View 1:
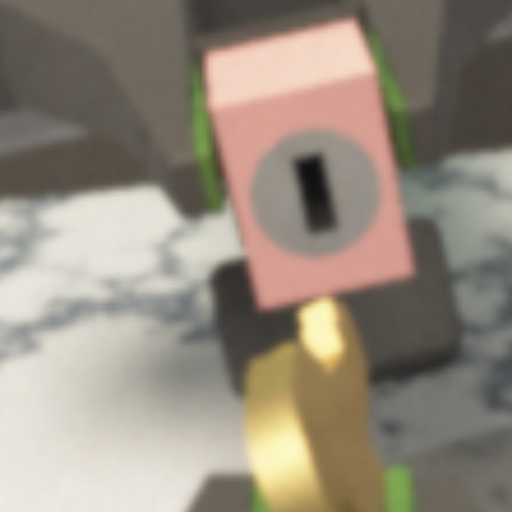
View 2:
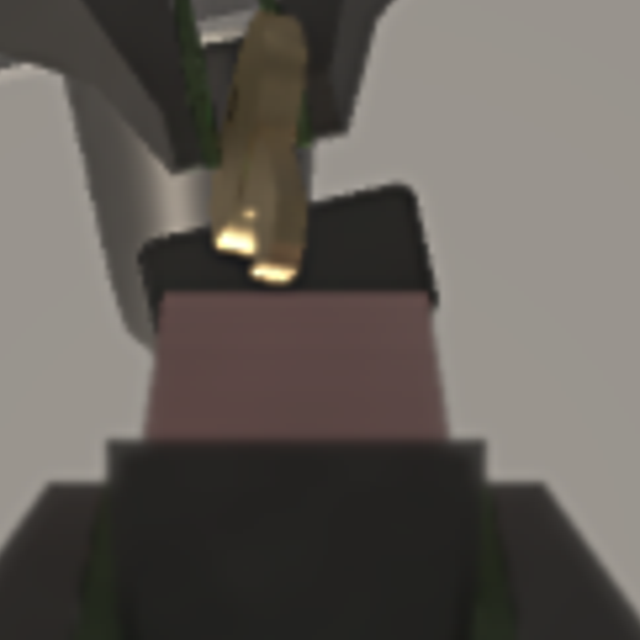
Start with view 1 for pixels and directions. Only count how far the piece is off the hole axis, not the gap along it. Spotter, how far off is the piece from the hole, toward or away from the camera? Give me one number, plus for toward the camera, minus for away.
-2 mm

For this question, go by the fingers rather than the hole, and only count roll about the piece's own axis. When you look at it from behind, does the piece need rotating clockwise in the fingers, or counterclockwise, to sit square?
clockwise

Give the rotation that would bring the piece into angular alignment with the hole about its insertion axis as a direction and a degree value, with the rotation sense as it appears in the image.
clockwise 15 deg

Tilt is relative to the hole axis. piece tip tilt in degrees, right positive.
6

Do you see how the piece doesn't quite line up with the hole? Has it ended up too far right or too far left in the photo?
It's ended up too far left.

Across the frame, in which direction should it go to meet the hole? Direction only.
right

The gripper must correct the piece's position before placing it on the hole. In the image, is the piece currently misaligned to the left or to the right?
To the left
